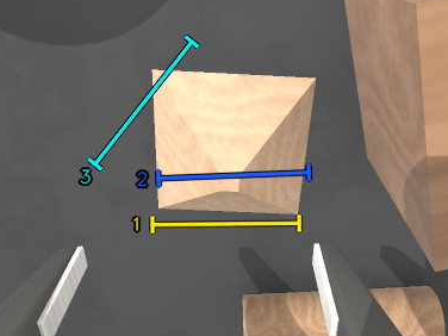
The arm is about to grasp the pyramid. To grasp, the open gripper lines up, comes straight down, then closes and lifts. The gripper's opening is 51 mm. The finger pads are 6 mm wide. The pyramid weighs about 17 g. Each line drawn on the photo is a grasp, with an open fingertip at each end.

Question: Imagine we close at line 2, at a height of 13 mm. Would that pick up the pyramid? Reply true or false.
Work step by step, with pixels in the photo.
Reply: Open fingertips: [158, 178] and [308, 172]
Way in: clear.
The fingers overlap it by 13 mm from their tips.
They meet a corner or a slope.
That's too steep for friction to hold.
Answer: false
